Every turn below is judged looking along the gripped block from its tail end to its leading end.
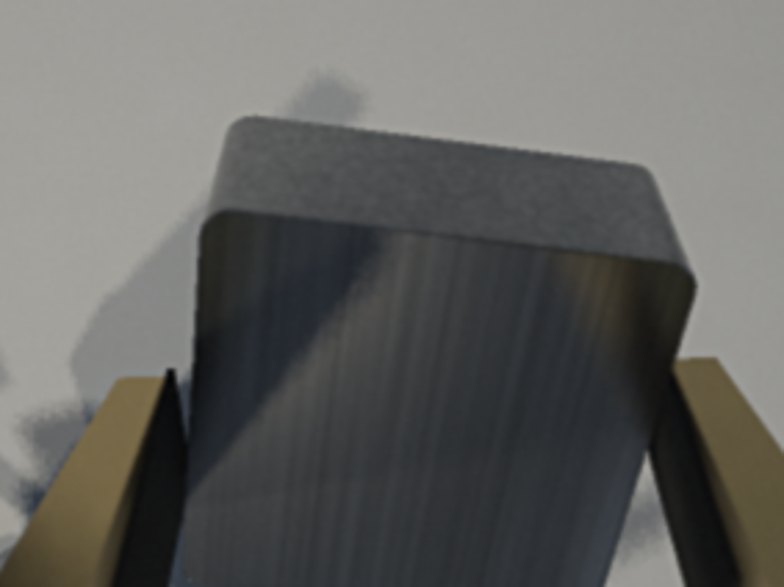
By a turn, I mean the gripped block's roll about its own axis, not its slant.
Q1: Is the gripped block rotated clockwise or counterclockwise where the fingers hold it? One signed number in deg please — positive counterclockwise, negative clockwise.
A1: -10
